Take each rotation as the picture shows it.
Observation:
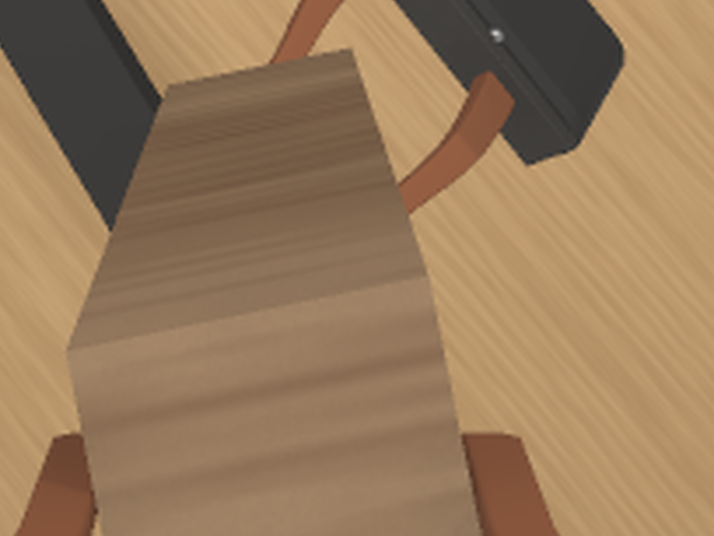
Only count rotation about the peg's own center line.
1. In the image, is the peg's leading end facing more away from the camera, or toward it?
away

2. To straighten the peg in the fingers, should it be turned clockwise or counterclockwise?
clockwise

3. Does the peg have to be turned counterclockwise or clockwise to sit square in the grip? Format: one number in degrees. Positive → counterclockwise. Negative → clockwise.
-11
